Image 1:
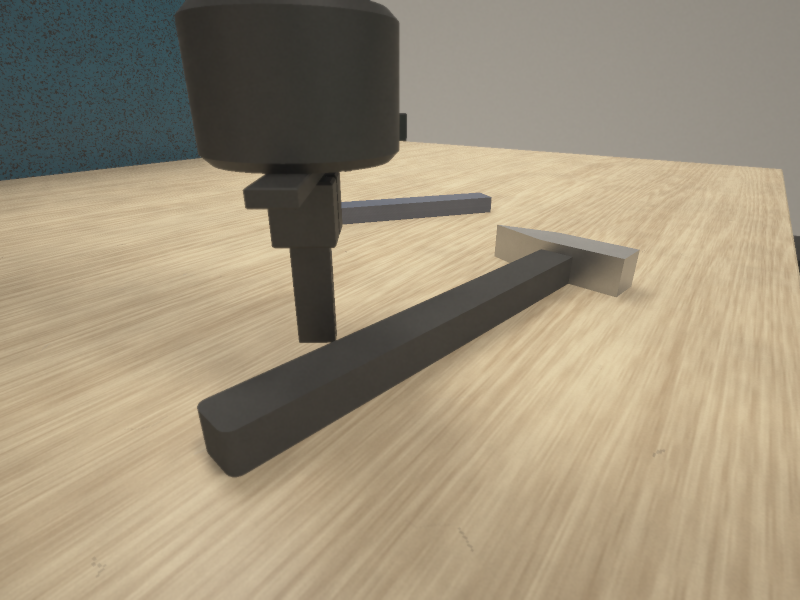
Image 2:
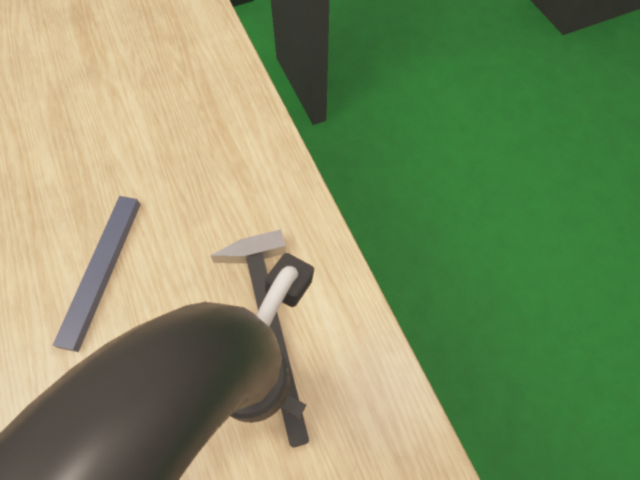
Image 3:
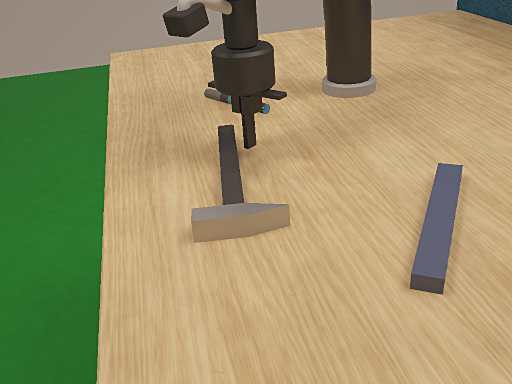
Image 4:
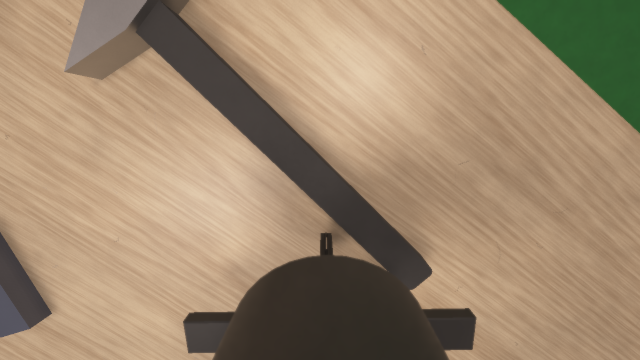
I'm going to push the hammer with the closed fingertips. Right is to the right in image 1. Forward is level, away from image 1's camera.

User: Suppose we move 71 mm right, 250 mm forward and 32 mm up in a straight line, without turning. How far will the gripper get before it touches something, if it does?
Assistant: All the way
